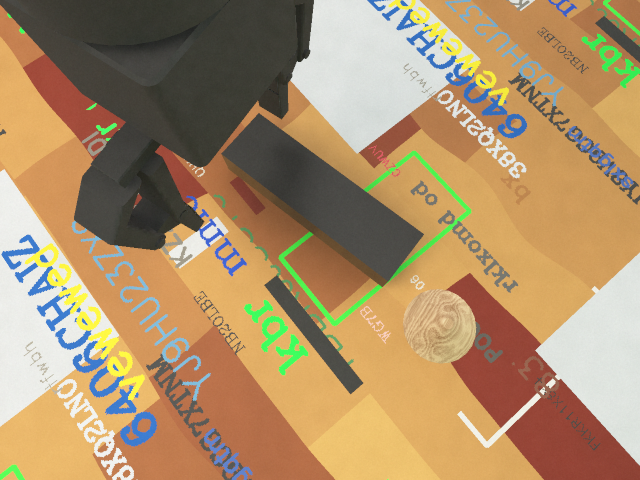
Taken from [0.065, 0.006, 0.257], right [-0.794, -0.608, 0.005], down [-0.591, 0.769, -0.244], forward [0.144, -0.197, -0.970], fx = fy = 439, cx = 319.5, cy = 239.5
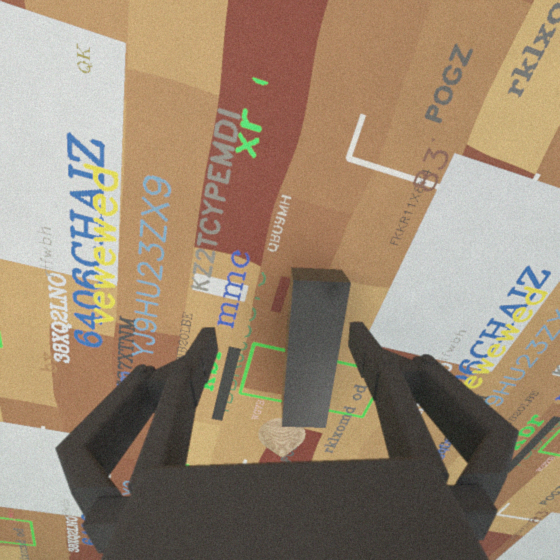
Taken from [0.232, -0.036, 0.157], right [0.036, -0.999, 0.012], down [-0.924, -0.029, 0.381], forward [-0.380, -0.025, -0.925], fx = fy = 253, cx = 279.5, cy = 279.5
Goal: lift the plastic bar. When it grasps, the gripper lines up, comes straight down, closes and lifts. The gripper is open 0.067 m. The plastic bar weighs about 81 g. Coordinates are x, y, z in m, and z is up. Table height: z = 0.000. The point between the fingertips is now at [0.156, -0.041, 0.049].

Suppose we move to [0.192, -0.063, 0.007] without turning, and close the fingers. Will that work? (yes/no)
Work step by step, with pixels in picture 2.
Open fingertips: [263, 250] and [373, 246]
Their height above the table: 0.007 m
Way in: clear.
Between the pads: nothing. They close 0.007 m to the side of it.
Answer: no
